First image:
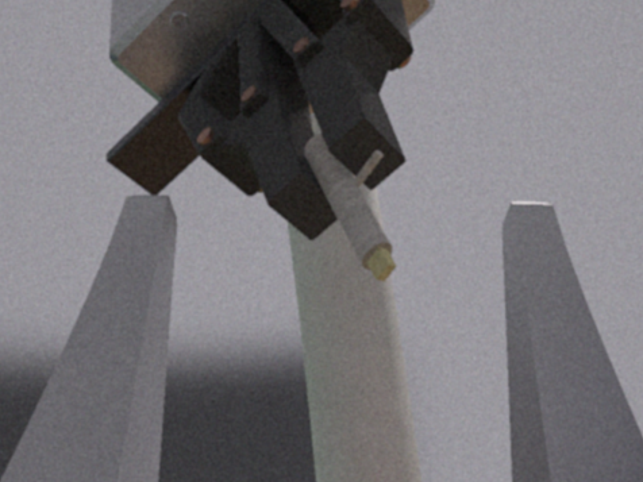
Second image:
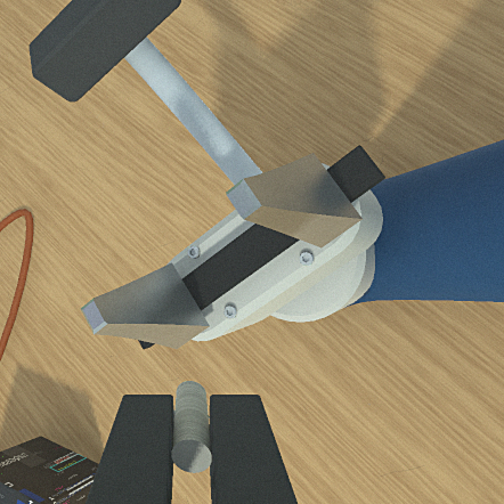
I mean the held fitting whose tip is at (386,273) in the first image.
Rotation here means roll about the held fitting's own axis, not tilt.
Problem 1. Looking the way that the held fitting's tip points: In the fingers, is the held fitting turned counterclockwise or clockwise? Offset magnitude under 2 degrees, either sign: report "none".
Clockwise
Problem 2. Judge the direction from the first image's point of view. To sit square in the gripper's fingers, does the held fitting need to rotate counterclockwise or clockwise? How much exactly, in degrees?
Clockwise, 16 degrees
